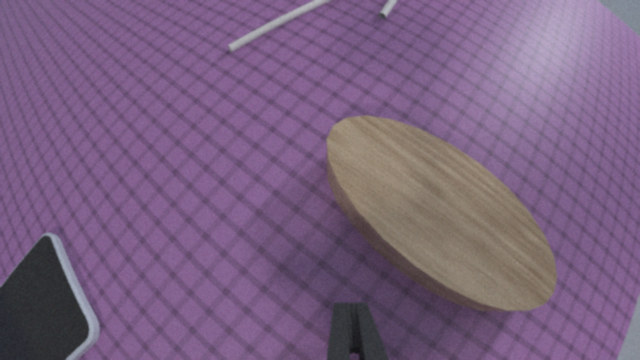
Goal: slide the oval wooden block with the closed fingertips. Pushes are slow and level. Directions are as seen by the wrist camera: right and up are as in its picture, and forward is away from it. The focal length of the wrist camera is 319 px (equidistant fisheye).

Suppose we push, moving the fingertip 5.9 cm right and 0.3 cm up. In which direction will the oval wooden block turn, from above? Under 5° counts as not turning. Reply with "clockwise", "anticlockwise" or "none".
anticlockwise
